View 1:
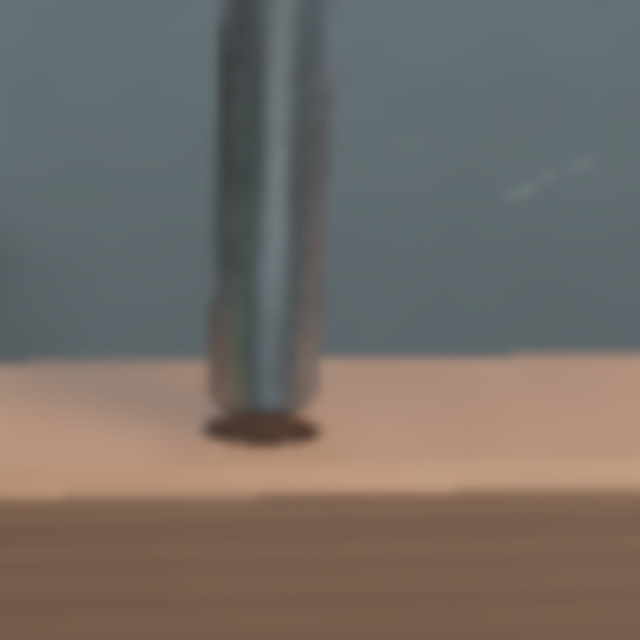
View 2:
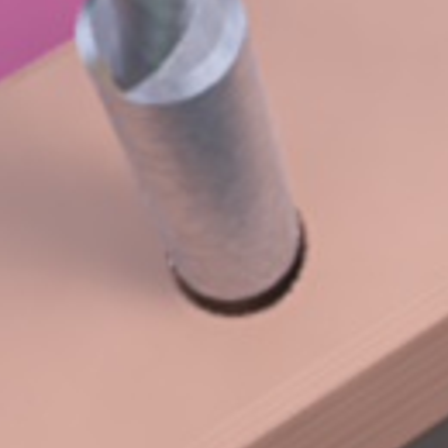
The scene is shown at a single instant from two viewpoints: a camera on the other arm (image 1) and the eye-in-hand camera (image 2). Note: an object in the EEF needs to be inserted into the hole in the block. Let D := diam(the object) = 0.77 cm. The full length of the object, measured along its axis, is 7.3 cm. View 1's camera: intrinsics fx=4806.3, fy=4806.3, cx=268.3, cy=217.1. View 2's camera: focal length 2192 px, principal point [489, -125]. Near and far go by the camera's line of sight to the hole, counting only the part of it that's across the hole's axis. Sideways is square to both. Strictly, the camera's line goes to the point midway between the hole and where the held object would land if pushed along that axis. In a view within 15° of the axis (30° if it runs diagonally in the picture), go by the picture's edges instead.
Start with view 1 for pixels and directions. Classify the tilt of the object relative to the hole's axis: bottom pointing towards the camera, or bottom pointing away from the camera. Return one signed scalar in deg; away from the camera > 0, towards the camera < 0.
3
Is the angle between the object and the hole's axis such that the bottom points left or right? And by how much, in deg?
left, 1°
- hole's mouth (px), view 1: [260, 428]
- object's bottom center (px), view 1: [262, 402]
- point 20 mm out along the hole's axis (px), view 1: [266, 144]
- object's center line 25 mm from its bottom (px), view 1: [275, 49]
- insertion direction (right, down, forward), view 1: [-0.02, 0.97, 0.24]
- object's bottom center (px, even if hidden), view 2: [234, 239]
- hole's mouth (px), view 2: [237, 249]
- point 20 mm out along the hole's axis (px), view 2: [184, 122]
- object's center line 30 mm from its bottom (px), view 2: [166, 43]
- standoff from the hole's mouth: 2 mm
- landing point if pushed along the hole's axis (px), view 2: [239, 249]
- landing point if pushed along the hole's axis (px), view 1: [262, 428]
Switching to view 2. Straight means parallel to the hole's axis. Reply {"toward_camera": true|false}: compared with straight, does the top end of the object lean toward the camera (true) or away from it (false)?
{"toward_camera": true}
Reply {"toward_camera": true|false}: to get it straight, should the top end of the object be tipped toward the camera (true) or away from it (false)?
{"toward_camera": false}
